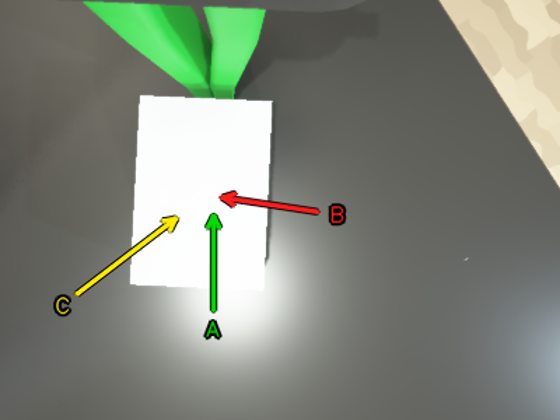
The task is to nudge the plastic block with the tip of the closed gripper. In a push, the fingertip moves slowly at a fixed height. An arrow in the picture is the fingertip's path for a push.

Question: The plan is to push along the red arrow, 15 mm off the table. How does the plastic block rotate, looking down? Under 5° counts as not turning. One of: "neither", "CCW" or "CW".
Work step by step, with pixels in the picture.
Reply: The push goes from (317, 211) to (222, 197).
In the picture, it goes mostly left.
The center of mass is at (208, 194).
The push's line passes through the center of mass.
Pushing left, through the center of mass, slides it with almost no turn.
Answer: neither
